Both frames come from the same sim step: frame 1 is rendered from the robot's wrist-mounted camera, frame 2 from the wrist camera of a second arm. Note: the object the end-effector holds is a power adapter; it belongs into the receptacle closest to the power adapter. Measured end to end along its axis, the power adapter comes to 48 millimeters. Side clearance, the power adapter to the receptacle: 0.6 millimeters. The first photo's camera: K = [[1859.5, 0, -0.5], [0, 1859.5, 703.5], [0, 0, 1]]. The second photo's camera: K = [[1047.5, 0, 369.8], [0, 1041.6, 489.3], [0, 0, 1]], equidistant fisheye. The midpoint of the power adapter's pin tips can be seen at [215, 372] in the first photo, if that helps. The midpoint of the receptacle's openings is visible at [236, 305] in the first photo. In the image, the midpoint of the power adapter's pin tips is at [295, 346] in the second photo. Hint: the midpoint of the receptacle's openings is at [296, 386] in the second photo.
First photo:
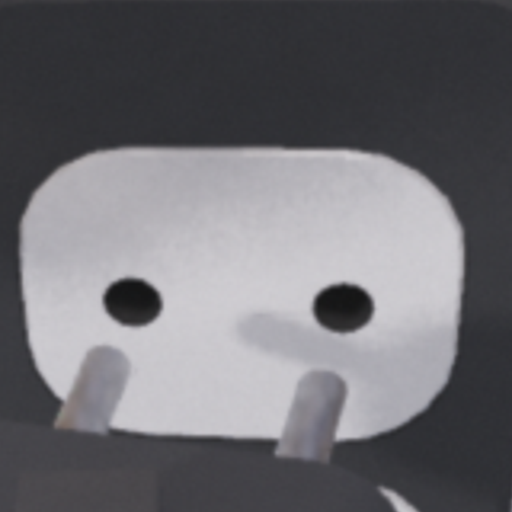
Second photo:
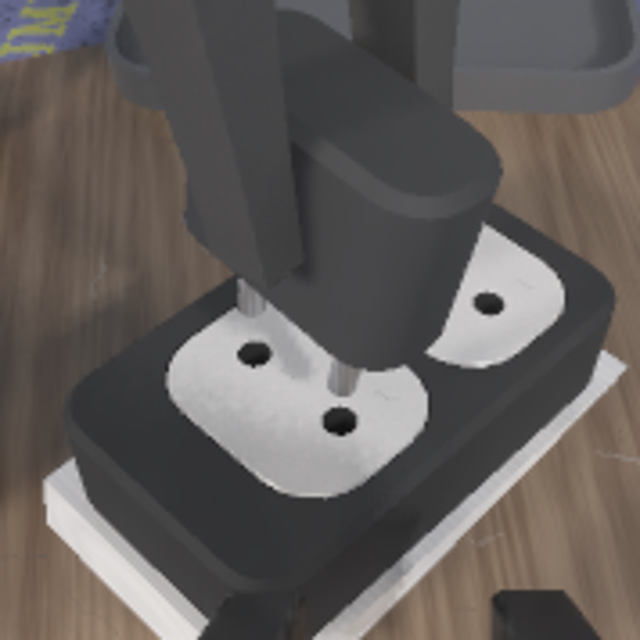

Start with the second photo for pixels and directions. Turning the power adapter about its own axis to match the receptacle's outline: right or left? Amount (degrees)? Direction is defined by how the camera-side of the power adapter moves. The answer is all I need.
left, 1°

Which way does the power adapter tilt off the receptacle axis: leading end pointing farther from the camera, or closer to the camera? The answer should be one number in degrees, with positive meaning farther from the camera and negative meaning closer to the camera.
+4

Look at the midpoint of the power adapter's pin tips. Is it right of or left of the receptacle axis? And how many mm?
left, 0.1 mm

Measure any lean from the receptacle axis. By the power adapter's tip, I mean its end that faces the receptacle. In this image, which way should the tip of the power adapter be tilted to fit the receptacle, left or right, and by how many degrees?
Right, 7 degrees

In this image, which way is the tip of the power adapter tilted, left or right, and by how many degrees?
Left, 7 degrees

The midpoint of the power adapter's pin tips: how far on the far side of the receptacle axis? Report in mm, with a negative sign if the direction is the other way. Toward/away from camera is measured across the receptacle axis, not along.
-1.2

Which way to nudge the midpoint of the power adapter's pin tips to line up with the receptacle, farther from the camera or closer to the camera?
farther
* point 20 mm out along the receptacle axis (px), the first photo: [213, 450]
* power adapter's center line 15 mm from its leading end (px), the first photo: [171, 492]
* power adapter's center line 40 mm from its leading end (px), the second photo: [336, 144]
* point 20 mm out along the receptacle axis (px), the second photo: [295, 297]
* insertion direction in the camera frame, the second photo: [-0.05, 0.55, 0.83]
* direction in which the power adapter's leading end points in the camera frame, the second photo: [-0.18, 0.49, 0.85]
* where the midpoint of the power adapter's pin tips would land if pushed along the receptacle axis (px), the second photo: [295, 392]
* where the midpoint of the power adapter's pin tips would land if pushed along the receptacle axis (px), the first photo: [227, 297]

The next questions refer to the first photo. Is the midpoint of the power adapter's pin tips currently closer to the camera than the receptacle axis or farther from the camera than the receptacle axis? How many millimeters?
closer, 0.8 mm

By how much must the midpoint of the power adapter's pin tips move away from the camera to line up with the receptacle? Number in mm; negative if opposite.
+0.8
